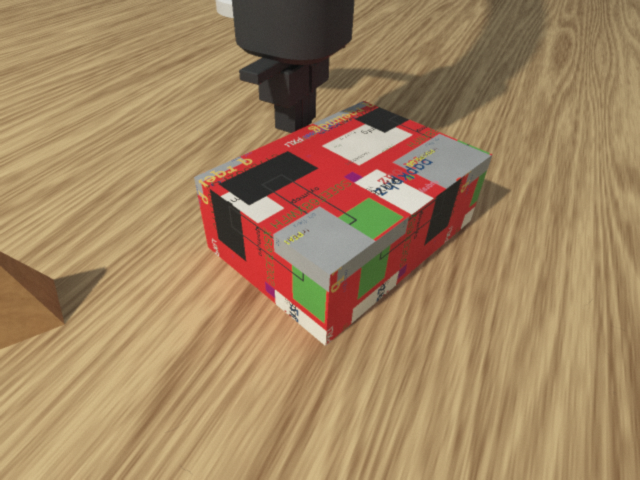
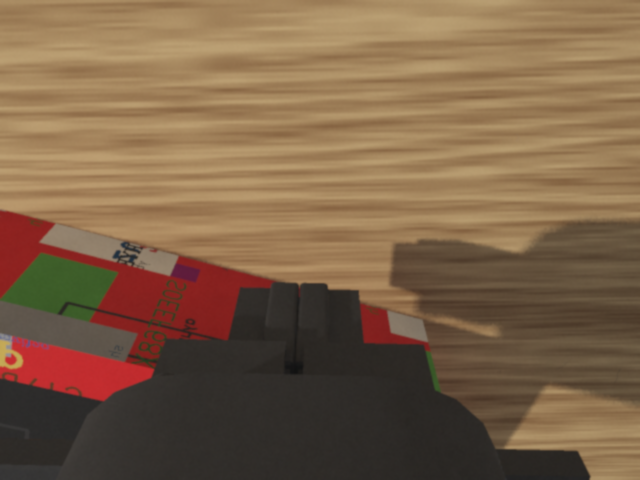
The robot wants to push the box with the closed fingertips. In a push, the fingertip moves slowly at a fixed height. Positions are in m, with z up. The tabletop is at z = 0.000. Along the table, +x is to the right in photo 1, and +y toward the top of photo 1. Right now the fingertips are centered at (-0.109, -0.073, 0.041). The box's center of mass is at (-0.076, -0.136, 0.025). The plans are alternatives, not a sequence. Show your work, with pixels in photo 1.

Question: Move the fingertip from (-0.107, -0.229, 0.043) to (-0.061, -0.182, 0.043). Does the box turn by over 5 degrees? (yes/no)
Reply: Center of mass: (348, 201)
Path: (284, 305) to (387, 229)
Looking along the push, its line passes 0.043 m right of the center of mass.
Pushing on the right turns it counterclockwise.
Answer: yes

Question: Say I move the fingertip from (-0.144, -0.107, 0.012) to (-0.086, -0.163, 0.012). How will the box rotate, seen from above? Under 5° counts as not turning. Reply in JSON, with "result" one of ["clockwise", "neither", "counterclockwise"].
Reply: Center of mass: (348, 201)
Path: (239, 186) to (329, 247)
Looking along the push, its line passes 0.027 m right of the center of mass.
Pushing on the right turns it counterclockwise.
Answer: {"result": "counterclockwise"}
